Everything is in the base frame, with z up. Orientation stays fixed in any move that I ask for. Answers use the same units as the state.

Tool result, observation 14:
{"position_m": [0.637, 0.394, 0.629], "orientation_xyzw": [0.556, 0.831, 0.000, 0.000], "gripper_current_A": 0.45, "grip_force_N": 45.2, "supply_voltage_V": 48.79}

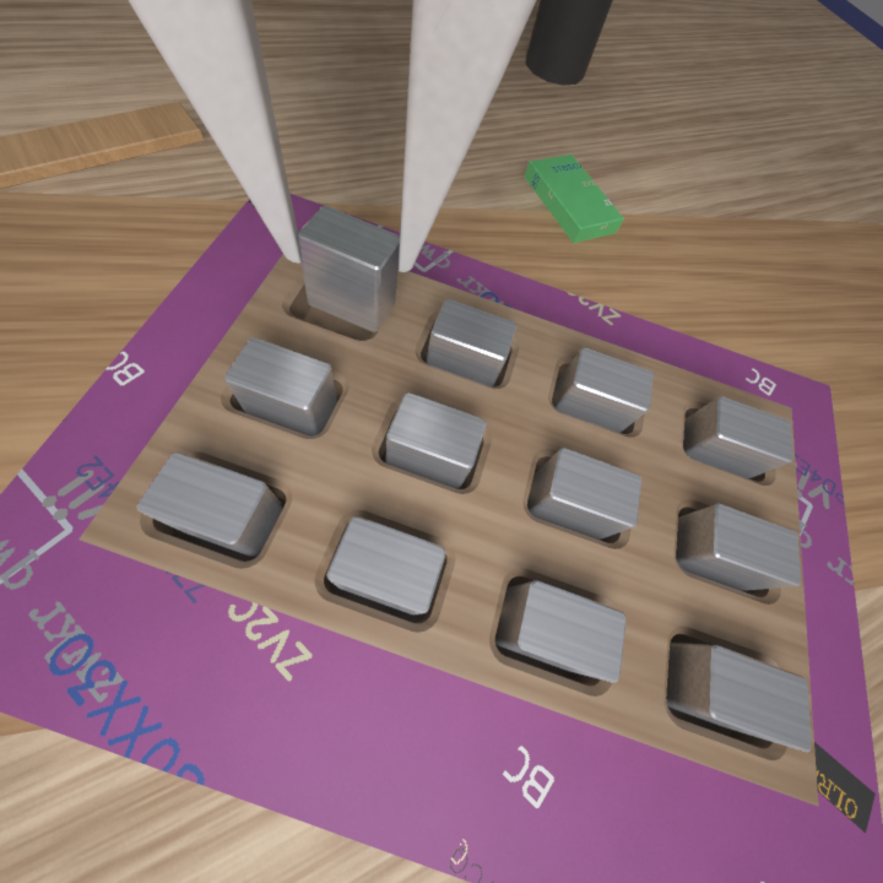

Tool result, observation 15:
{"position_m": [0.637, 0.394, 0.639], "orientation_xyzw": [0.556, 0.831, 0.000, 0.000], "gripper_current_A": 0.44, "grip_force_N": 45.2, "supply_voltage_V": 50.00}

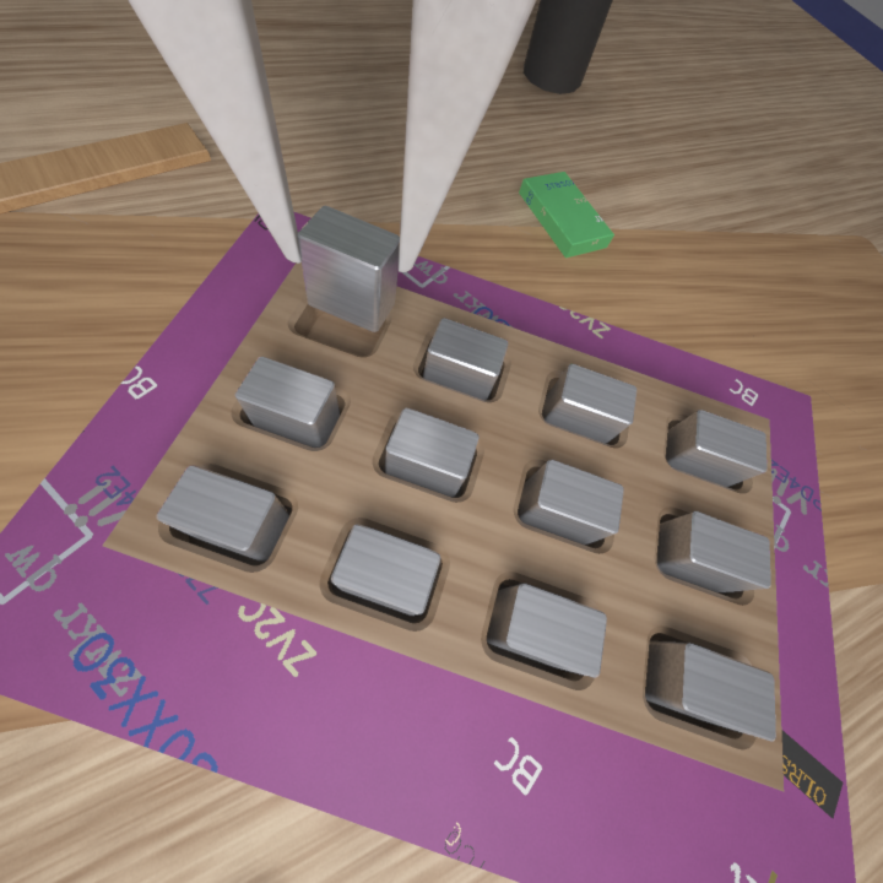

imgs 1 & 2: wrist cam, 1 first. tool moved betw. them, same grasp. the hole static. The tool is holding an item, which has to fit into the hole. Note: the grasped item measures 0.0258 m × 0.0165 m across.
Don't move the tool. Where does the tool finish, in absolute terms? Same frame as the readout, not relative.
[0.637, 0.394, 0.639]
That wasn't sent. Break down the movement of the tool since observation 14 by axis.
[0.000, 0.000, 0.010]
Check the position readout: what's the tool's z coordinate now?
0.639
